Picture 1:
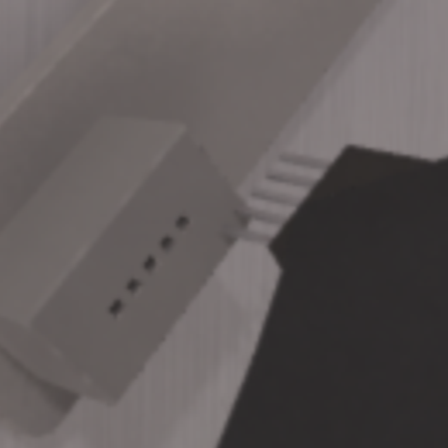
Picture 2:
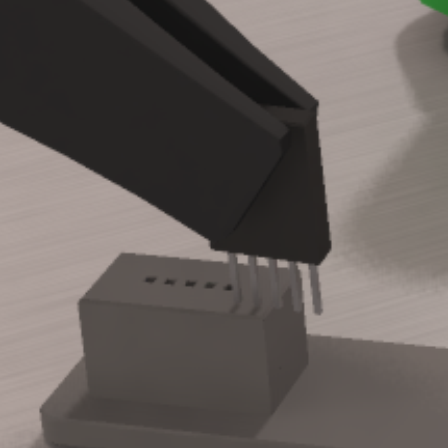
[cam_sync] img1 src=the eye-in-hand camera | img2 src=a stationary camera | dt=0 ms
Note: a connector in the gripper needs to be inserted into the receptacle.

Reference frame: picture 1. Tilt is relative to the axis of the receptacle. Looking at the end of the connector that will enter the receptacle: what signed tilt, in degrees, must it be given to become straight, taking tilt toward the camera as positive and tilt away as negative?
-5°

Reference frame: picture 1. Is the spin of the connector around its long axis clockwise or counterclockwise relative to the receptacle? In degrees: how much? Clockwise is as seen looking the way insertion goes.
4° clockwise

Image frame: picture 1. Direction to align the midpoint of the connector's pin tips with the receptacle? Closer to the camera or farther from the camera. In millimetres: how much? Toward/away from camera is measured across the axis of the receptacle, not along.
10.1 mm closer

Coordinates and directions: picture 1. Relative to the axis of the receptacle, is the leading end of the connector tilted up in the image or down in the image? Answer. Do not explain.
Up

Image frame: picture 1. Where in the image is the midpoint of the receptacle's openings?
[151, 264]

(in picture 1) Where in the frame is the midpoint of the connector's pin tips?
[253, 191]

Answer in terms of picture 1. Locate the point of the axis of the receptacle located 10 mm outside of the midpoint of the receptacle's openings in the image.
[222, 282]

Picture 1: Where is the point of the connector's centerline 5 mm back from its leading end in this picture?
[290, 200]

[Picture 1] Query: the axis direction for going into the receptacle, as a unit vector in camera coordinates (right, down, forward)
[-0.76, -0.12, 0.64]

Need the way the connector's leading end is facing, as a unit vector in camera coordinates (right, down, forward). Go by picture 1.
[-0.81, -0.18, 0.56]

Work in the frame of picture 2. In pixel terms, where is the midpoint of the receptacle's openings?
[189, 283]

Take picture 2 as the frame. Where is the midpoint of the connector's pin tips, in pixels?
[278, 306]

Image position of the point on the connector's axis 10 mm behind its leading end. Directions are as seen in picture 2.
[269, 235]

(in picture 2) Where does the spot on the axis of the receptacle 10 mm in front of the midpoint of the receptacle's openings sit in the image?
[181, 208]

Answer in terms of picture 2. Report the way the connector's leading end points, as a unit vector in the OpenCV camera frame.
[0.04, 0.83, 0.56]

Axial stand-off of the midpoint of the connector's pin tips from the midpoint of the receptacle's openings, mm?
0.3 mm

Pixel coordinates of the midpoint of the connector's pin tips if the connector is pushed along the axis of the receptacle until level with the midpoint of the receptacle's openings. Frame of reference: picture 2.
[278, 309]

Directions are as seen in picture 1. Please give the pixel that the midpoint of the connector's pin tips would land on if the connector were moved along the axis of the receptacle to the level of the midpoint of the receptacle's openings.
[251, 191]

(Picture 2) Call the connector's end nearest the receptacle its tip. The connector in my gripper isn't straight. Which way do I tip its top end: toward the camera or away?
Away from the camera.

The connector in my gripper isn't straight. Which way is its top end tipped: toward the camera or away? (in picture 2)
Toward the camera.
